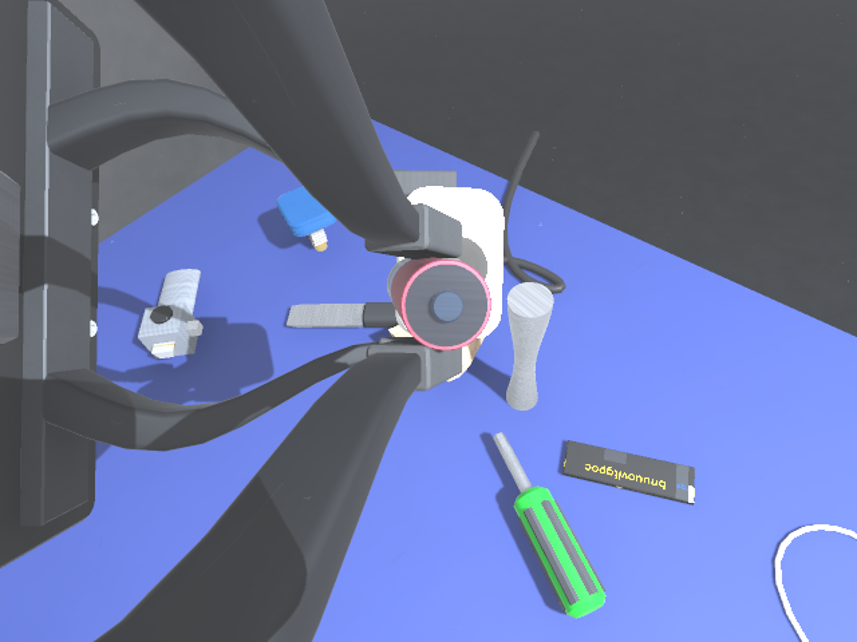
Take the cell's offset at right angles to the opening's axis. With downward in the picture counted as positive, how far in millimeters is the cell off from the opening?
+4.6 mm

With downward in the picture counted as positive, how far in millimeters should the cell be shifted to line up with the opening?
-4.6 mm

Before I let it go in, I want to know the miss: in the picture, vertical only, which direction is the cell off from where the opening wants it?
Down

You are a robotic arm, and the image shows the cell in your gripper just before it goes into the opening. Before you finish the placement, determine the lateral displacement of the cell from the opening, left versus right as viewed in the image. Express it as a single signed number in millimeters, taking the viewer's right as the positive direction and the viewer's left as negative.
-10.1 mm

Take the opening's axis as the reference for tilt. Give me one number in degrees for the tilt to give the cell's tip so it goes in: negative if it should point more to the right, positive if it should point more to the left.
-2°

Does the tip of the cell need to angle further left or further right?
Further right

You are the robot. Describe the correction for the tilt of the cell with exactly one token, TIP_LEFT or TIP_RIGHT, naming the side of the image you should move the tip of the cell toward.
TIP_RIGHT

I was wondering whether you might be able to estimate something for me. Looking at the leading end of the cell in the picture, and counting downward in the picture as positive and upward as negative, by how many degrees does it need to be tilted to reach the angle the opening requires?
+8°

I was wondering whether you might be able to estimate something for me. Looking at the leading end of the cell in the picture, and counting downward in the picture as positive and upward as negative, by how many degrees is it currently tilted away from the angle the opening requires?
-8°
